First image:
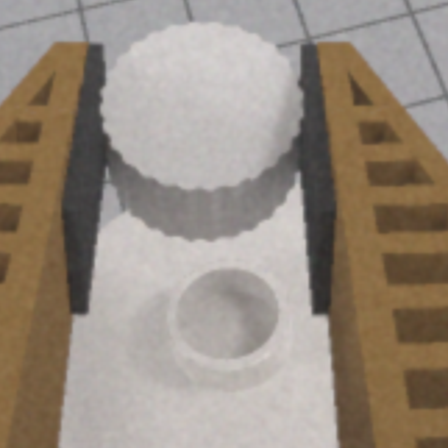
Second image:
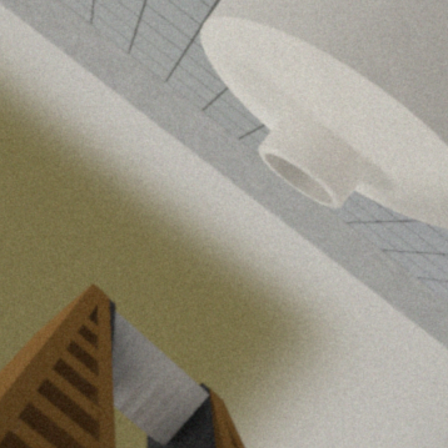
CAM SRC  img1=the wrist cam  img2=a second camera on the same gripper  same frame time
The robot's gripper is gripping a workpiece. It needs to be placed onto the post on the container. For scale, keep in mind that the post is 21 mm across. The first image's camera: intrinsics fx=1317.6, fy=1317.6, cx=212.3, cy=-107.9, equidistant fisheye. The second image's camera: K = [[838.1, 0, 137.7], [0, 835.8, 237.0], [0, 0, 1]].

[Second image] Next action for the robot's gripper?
Tilt the workpiece's tail end 4° right and 3° to the far side, pivoting on its leading end. Shift the workpiece 1.3 mm right and 1.0 mm to the near side. Then guide it straight on.
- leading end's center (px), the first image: [203, 157]
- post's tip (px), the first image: [227, 313]
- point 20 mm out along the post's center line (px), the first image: [215, 256]
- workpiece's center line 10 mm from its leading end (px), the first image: [202, 118]
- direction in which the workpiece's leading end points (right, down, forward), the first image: [0.01, 0.69, 0.73]
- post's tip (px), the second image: [298, 178]
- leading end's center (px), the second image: [160, 351]
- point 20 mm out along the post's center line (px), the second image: [240, 255]
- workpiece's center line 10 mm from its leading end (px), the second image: [128, 387]
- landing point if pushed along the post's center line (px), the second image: [292, 175]
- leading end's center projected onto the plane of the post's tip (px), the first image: [232, 305]

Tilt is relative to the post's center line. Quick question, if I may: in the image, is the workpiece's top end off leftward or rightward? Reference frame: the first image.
It is off 5° rightward.
